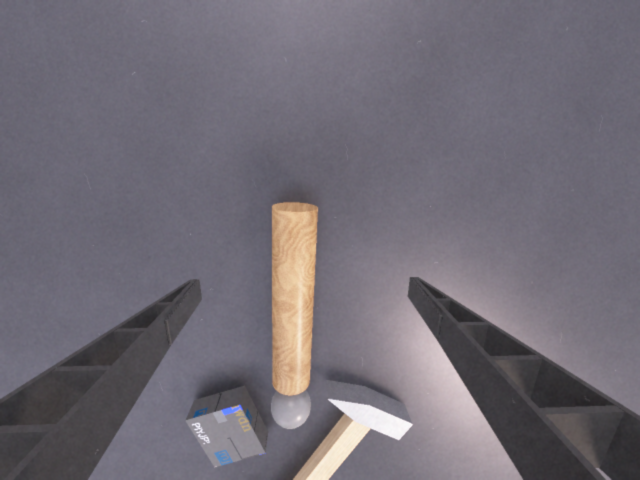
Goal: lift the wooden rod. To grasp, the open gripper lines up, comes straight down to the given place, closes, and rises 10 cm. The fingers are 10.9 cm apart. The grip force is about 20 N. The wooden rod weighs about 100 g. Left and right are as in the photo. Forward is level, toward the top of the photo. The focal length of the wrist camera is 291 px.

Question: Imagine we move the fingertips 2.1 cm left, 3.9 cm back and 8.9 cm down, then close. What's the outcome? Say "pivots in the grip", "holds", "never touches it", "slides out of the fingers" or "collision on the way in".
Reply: holds

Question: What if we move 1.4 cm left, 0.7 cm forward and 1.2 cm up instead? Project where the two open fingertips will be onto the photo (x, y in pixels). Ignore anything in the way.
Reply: [159, 288] and [389, 285]

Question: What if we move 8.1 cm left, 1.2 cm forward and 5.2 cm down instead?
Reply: [101, 238] and [267, 237]
